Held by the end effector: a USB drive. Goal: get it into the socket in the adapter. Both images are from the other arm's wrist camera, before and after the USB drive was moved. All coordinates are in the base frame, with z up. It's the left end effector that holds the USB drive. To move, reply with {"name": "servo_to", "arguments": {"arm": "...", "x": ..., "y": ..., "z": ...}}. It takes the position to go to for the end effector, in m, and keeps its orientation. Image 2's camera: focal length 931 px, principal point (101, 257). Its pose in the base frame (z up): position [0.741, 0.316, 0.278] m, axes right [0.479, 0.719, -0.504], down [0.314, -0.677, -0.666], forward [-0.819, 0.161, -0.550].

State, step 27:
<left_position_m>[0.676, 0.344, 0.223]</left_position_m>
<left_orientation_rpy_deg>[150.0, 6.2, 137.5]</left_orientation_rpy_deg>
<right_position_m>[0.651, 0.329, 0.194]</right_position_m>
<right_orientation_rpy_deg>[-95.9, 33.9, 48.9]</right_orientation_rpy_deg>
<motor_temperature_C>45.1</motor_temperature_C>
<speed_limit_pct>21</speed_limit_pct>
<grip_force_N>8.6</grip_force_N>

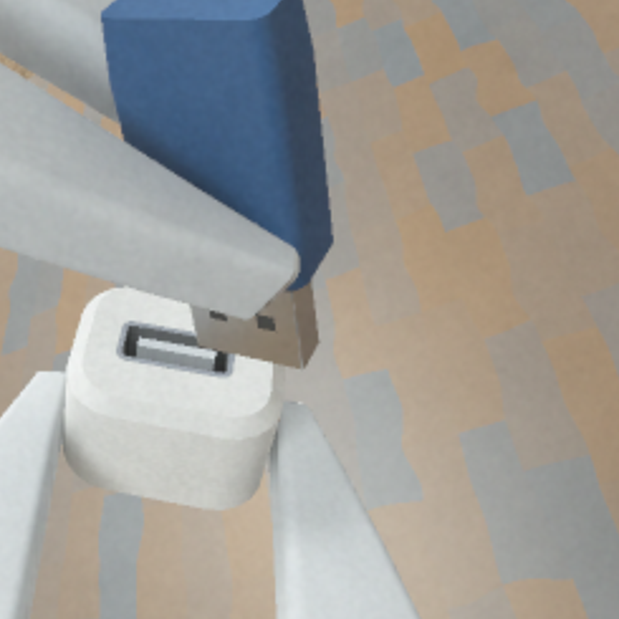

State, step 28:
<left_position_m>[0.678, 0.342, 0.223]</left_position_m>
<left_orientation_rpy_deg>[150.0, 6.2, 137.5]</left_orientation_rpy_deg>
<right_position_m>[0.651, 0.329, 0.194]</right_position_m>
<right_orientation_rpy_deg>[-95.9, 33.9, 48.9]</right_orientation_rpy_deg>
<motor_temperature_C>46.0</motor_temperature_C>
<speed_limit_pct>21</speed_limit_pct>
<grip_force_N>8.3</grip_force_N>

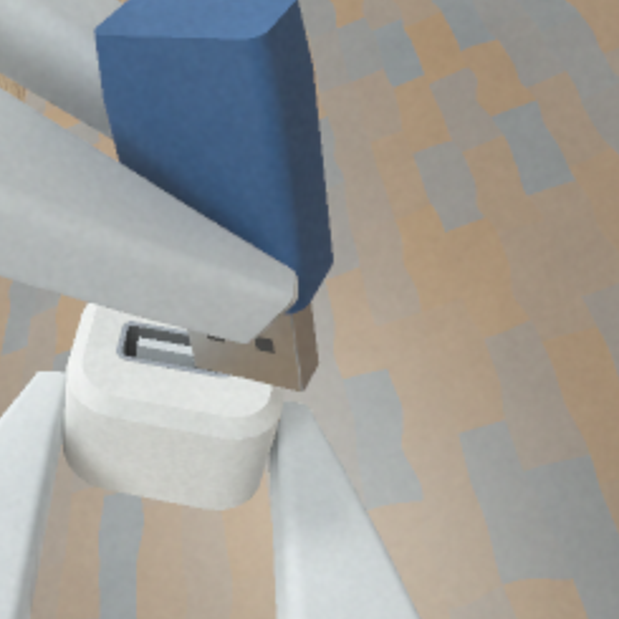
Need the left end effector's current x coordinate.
0.678 m
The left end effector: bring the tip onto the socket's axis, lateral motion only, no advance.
{"name": "servo_to", "arguments": {"arm": "left", "x": 0.664, "y": 0.345, "z": 0.227}}
